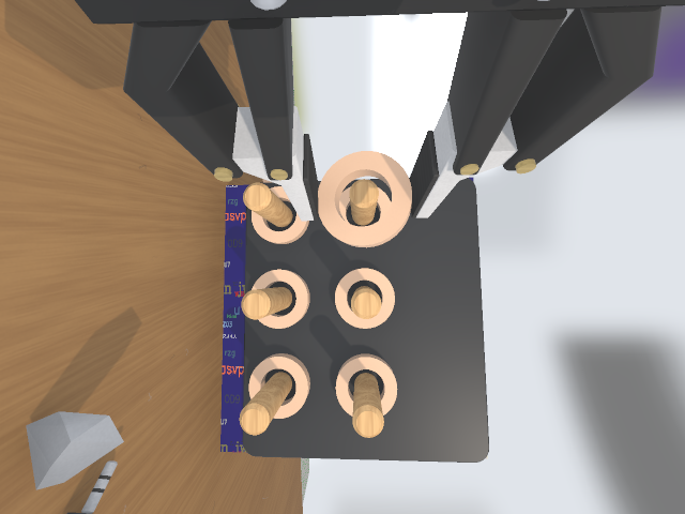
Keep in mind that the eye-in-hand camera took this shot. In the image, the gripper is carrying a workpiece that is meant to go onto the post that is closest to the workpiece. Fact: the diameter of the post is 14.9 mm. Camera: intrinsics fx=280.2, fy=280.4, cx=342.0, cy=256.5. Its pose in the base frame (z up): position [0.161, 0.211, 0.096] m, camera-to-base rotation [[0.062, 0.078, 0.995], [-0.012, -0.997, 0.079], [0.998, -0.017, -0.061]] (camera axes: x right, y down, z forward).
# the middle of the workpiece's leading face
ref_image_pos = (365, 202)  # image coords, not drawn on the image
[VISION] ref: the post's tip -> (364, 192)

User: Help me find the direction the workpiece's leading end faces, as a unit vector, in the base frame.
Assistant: [0.99, 0.00, 0.17]

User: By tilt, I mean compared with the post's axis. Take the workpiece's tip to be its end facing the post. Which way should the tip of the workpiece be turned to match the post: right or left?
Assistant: Left

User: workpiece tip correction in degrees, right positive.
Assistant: -10

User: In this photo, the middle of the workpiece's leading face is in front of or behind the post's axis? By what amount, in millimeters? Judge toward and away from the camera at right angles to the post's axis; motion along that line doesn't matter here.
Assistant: in front, 11 mm

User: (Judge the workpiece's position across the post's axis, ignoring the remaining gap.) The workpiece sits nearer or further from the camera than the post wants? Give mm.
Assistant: Nearer, 11 mm.

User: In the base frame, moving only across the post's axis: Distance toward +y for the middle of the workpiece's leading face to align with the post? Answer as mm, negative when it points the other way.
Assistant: +11

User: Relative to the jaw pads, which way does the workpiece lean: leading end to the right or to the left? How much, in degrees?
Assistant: right, 13°

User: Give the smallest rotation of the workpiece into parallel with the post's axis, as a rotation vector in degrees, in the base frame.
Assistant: [0, 10, 0]

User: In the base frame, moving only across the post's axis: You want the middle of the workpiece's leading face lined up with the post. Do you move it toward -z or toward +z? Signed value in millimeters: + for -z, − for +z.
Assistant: 0
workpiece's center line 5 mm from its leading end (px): (363, 199)
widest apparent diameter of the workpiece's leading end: 92 px
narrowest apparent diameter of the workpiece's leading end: 86 px
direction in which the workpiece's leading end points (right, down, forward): [0.23, 0.07, 0.97]
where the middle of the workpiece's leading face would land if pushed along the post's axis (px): (364, 214)
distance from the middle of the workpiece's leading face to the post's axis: 11 mm
